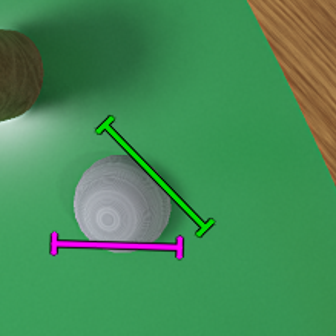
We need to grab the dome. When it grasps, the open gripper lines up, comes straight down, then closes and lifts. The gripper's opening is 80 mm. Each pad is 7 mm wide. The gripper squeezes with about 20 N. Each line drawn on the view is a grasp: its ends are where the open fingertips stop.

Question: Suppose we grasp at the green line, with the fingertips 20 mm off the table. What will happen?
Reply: The fingers miss it, and close on air.
